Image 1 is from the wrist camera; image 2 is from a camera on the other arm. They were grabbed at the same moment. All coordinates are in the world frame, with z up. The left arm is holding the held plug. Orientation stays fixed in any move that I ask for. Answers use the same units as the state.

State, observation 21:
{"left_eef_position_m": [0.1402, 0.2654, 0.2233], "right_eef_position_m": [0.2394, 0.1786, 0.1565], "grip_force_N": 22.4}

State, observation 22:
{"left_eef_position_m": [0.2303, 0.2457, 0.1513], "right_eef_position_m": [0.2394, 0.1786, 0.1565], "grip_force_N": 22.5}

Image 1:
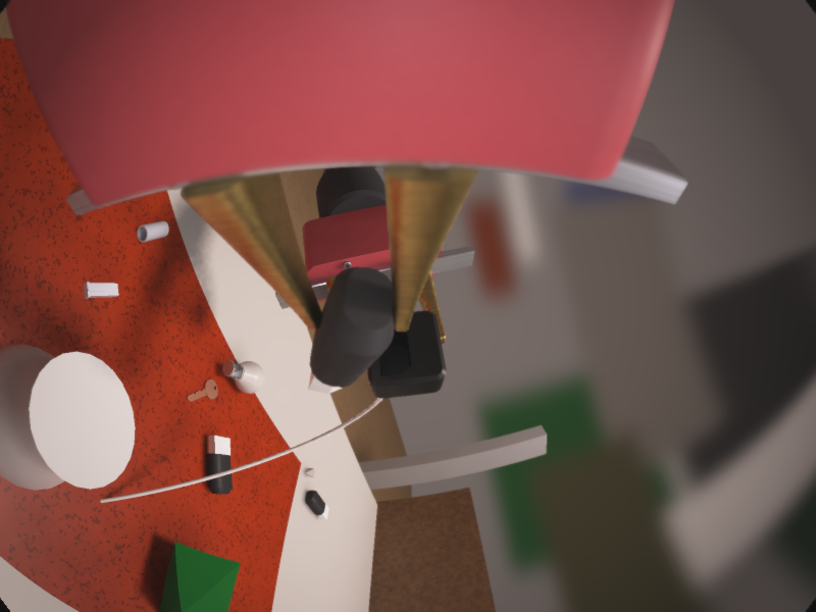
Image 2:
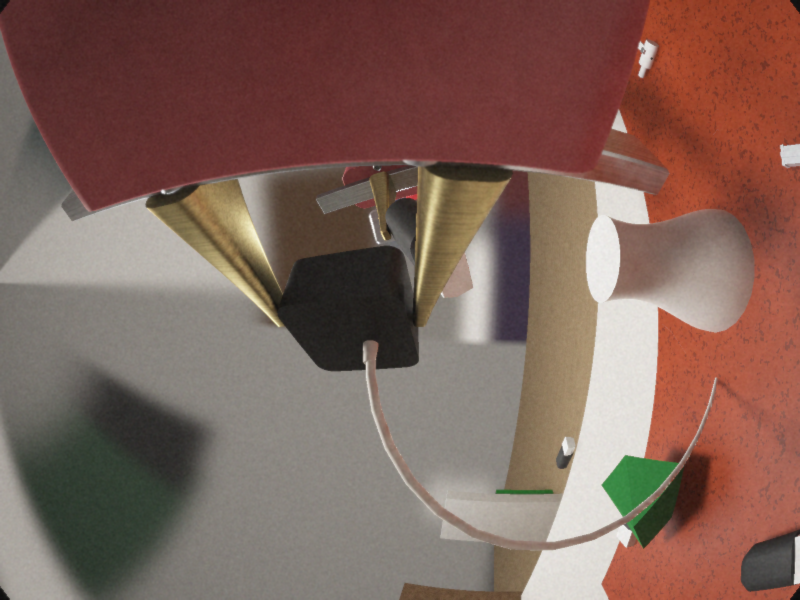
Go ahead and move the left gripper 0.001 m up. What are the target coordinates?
[0.2303, 0.2457, 0.1523]
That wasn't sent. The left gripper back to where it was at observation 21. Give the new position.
[0.1402, 0.2654, 0.2233]
